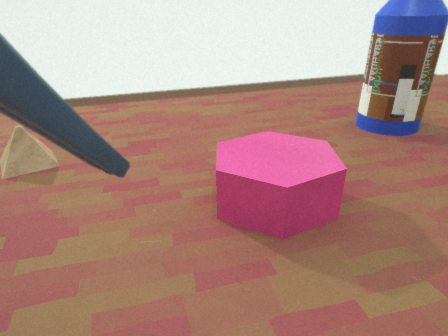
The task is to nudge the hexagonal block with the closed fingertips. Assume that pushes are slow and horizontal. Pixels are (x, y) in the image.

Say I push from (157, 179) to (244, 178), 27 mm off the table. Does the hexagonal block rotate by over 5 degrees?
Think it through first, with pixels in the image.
In the image, it goes mostly right.
The center of mass is at (274, 178). Projected to the push's height, it's at (275, 165).
The push's line passes below the center of mass.
Pushing right, below the center of mass, turns it counterclockwise.
Answer: Yes.
